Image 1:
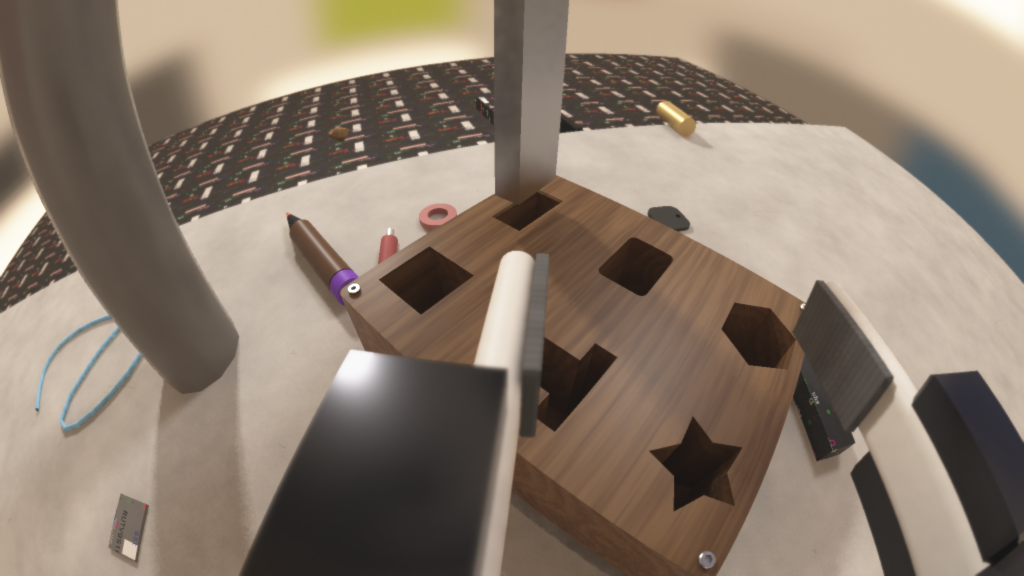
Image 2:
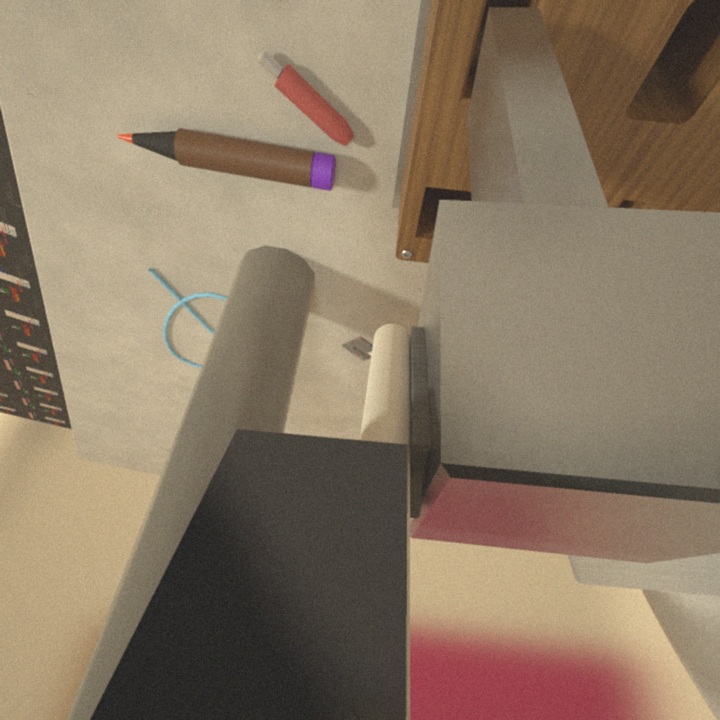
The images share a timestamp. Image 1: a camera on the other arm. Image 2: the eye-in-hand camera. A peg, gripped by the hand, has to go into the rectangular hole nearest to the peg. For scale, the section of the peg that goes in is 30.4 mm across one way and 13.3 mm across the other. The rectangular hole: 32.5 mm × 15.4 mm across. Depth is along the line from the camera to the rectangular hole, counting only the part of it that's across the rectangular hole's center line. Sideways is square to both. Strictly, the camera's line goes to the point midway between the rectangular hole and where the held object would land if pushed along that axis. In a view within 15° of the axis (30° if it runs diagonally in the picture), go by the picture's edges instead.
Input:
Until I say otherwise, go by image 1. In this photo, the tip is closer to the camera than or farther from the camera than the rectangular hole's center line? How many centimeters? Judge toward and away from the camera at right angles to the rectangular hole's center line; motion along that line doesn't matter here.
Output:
0.1 cm closer

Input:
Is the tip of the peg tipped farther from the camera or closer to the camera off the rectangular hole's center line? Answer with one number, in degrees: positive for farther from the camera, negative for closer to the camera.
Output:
0

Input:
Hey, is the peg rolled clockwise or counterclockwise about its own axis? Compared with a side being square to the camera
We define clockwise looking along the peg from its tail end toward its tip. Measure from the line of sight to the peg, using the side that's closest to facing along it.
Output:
clockwise

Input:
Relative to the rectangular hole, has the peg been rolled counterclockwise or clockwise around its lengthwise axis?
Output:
counterclockwise

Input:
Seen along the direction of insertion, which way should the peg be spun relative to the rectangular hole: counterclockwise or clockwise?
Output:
It should be spun clockwise.

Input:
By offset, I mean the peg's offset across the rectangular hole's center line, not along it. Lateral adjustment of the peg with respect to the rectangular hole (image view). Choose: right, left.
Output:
Right

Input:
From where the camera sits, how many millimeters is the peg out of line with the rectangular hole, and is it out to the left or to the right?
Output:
2 mm, to the left

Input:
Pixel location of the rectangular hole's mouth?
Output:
[528, 208]

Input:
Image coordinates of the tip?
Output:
[526, 186]

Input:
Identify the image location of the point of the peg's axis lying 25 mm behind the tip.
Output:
[528, 138]

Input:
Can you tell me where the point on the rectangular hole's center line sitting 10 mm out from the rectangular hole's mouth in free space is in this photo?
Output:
[529, 191]

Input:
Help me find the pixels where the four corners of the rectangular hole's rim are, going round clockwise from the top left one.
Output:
[494, 216], [537, 190], [560, 201], [519, 229]

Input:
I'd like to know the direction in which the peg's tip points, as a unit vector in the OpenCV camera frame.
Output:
[-0.02, 0.70, 0.72]

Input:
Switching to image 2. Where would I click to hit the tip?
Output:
[498, 71]

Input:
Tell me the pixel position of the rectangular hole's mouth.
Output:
[500, 47]

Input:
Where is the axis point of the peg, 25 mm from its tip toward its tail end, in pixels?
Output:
[505, 114]

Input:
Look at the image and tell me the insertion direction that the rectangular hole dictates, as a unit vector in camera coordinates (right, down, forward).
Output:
[0.10, -0.85, 0.52]

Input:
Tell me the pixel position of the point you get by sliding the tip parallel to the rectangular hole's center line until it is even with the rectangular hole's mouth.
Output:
[495, 52]

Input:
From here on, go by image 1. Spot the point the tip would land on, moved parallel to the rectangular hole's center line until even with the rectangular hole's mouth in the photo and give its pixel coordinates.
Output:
[525, 208]
